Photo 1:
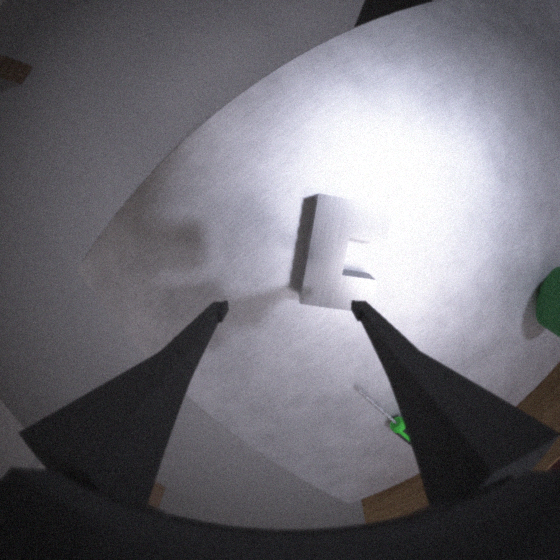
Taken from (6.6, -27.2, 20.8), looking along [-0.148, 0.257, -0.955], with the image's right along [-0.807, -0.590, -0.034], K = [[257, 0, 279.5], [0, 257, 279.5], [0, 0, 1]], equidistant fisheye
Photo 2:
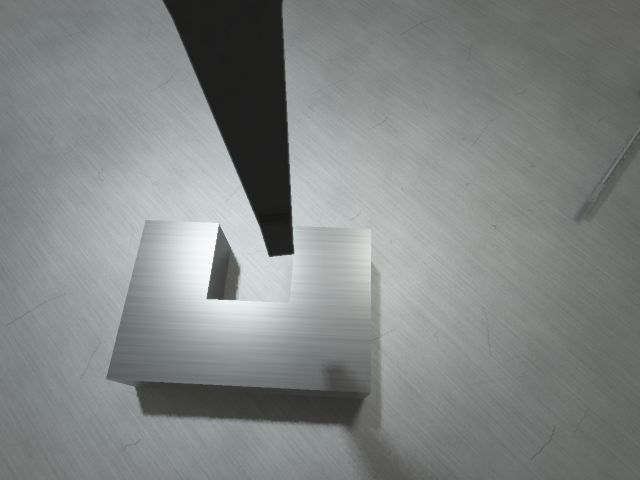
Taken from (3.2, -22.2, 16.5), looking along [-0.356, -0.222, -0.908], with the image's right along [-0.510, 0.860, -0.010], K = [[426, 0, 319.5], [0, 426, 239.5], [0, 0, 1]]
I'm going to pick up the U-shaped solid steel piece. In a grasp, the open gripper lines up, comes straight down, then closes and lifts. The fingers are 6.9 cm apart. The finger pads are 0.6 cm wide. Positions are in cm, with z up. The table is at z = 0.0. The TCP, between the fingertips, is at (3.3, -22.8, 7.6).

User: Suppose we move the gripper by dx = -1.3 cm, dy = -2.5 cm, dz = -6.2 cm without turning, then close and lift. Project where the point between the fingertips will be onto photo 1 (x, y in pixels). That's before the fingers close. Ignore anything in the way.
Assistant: (322, 259)

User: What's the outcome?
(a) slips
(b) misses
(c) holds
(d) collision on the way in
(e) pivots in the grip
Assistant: c

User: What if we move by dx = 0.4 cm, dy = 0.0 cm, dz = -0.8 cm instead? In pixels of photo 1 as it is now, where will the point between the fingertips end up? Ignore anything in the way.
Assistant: (284, 296)

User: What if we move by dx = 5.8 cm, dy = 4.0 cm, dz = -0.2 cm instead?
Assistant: (172, 297)

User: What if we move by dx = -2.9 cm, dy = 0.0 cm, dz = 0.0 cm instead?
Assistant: (329, 333)

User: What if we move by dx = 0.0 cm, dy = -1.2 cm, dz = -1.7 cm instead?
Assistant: (301, 280)
